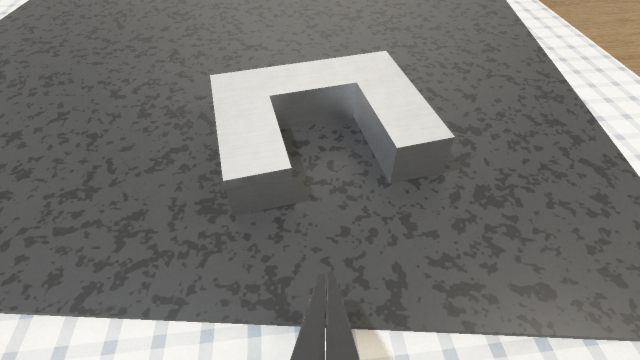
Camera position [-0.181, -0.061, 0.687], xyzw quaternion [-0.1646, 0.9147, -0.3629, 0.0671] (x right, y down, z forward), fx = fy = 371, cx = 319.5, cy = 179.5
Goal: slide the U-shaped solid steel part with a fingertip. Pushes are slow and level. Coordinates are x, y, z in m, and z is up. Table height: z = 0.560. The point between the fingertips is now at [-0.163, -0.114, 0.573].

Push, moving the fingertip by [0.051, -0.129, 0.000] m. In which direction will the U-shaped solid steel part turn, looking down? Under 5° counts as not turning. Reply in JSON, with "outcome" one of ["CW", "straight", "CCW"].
{"outcome": "straight"}
